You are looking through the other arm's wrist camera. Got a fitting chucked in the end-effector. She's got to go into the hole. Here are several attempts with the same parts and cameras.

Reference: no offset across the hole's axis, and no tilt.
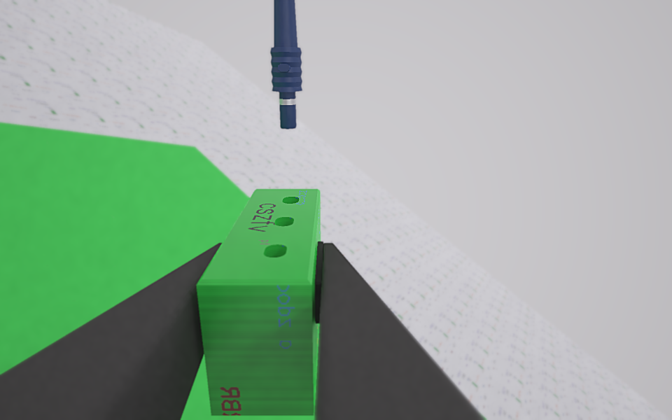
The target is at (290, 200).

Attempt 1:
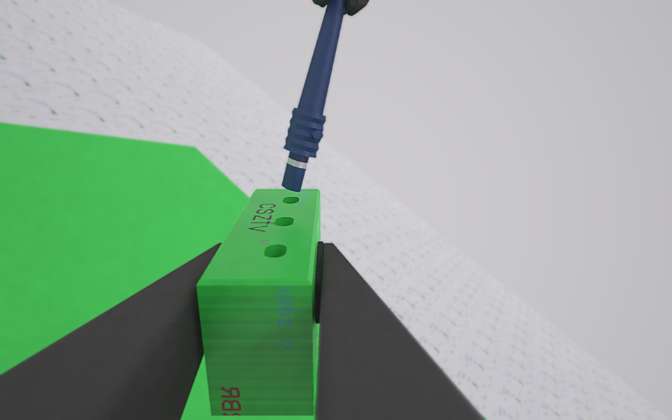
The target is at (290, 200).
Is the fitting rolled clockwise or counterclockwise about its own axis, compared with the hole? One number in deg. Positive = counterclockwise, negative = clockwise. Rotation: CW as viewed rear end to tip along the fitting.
30.3
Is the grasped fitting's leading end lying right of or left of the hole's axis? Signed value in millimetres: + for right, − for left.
0.1
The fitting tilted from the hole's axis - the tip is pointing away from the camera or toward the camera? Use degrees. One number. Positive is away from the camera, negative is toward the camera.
-5.3
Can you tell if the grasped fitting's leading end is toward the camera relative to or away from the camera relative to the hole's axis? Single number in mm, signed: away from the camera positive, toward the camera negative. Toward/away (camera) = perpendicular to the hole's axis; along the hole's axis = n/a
-11.9
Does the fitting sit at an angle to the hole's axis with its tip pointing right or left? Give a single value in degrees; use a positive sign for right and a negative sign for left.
-15.5
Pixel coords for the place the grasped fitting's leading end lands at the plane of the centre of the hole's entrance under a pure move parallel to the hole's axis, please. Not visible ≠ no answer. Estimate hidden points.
(291, 210)
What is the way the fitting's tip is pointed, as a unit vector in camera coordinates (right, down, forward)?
[-0.26, 0.95, 0.20]
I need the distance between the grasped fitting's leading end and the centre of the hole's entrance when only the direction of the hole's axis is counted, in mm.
7.8 mm

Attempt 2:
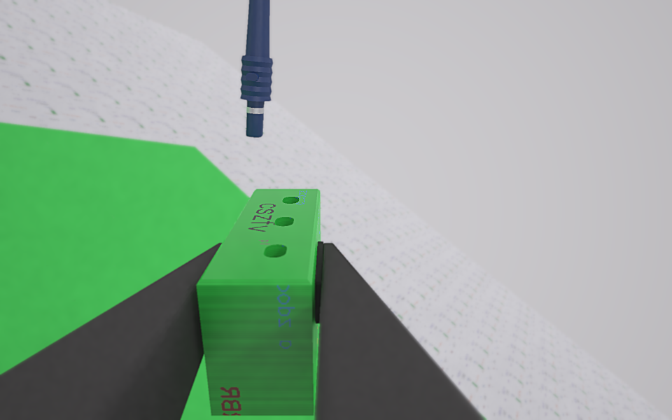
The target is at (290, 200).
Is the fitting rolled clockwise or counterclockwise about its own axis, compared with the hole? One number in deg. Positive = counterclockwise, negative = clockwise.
-0.7
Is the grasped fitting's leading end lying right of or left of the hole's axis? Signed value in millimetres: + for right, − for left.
-11.9
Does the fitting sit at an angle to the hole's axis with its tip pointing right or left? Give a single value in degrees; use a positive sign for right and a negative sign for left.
-5.4
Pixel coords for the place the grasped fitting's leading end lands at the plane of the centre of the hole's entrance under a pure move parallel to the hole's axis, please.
(258, 200)
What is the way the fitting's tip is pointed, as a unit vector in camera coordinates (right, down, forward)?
[-0.09, 0.94, 0.31]
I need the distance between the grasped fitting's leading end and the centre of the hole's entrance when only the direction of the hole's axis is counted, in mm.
23.8 mm

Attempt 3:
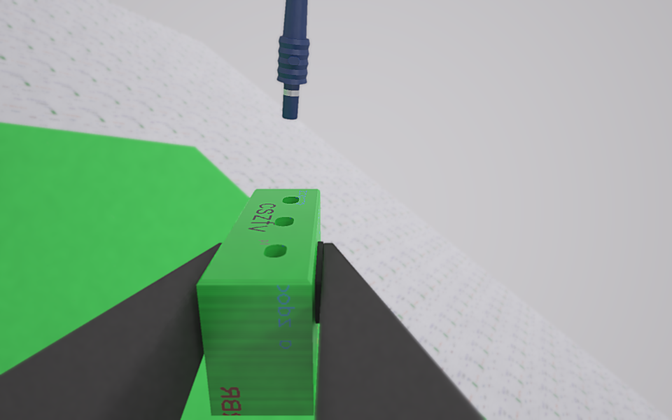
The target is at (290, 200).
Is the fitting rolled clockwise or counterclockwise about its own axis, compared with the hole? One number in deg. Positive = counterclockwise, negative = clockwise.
5.9
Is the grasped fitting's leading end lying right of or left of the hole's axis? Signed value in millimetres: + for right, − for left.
0.5
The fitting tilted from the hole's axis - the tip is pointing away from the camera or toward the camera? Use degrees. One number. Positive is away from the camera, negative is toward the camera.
6.9
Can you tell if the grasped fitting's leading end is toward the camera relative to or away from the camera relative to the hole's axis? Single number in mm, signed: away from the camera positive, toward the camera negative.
2.5
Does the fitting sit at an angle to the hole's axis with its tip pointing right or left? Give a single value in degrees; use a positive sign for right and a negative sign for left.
-5.2
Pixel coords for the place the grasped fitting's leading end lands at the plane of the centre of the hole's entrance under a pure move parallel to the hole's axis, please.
(292, 198)
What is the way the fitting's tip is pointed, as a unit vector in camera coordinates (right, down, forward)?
[-0.10, 0.90, 0.42]
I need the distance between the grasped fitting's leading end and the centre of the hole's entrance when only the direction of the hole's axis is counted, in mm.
29.9 mm

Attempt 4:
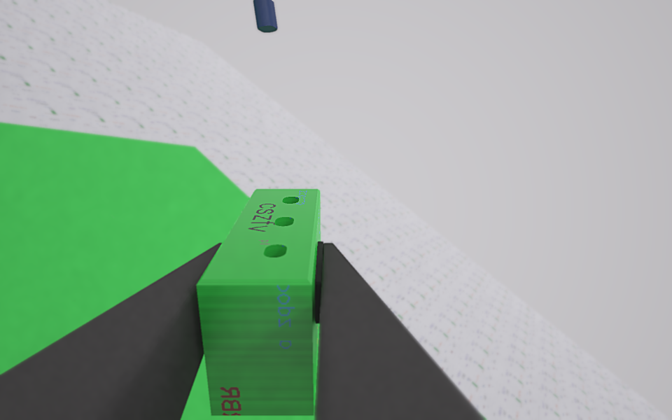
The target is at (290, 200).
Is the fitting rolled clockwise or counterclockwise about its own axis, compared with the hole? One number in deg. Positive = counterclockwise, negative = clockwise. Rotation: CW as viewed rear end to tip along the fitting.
-13.7
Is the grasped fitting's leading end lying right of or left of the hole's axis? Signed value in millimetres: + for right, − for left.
-5.6
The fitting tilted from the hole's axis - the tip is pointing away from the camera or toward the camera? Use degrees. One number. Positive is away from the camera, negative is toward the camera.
-12.2
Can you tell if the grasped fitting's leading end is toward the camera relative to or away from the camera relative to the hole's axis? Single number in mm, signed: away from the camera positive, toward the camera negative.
-5.5
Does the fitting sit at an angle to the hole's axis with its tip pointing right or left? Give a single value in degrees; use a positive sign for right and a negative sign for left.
6.4
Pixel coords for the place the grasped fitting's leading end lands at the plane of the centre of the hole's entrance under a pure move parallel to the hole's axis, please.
(275, 205)
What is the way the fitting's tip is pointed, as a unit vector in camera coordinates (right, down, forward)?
[0.14, 0.98, 0.13]
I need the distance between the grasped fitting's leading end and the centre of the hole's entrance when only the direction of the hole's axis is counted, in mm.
58.0 mm

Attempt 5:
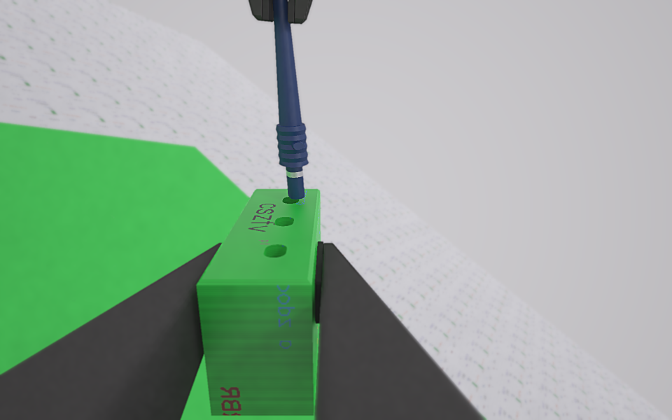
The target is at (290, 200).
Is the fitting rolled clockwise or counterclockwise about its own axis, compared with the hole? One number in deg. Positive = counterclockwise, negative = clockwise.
19.6
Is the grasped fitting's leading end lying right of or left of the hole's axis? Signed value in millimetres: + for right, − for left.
2.1
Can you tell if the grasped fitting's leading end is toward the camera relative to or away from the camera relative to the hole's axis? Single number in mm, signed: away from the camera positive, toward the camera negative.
-0.2
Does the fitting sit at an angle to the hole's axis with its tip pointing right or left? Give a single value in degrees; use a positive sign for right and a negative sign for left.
3.0
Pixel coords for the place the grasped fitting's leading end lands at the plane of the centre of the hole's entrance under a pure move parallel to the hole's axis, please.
(296, 200)
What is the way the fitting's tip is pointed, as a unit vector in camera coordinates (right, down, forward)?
[0.05, 0.95, 0.32]
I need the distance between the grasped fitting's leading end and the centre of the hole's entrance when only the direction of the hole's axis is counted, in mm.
1.5 mm

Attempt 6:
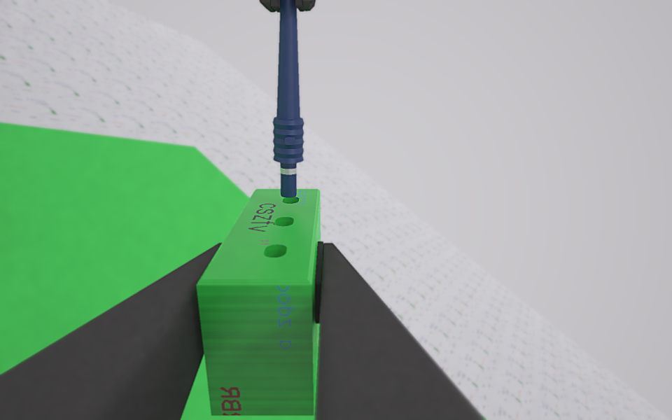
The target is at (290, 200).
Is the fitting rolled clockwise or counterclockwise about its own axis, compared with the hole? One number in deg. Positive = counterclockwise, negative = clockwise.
8.5
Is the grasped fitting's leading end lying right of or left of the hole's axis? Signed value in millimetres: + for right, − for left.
-0.8
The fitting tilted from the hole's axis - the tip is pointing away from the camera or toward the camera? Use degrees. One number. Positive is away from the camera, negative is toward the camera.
-1.0
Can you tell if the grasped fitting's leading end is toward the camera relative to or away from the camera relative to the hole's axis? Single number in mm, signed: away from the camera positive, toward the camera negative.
-7.9
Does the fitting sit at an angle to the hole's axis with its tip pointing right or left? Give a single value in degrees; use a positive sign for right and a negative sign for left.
-1.8
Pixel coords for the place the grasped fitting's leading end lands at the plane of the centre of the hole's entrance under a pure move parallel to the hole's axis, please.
(288, 206)
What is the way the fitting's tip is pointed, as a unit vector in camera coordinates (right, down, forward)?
[-0.03, 0.95, 0.30]
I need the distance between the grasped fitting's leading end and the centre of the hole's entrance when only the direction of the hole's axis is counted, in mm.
4.5 mm

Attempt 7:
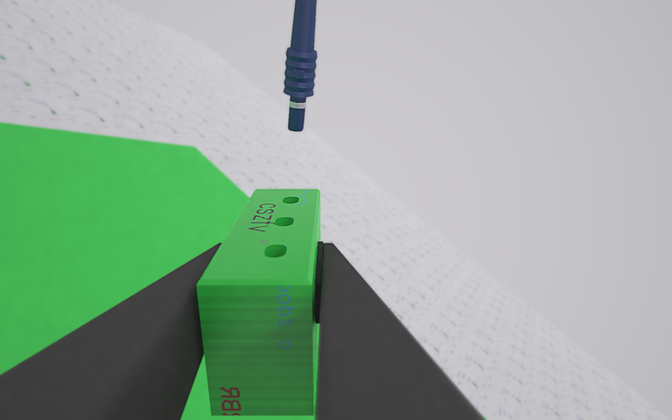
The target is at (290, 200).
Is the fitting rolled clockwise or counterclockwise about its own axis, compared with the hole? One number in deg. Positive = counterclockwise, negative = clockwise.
0.2
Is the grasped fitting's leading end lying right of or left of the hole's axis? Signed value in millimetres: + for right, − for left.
2.5
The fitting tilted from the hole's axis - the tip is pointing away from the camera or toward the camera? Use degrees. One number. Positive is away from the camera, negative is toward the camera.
8.2
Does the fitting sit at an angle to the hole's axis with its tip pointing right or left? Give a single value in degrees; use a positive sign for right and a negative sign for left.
-5.9
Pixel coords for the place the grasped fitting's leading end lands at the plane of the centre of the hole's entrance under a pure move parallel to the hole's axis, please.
(297, 200)
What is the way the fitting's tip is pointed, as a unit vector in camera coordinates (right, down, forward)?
[-0.12, 0.89, 0.44]
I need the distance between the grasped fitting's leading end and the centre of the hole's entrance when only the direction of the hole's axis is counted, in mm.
26.2 mm
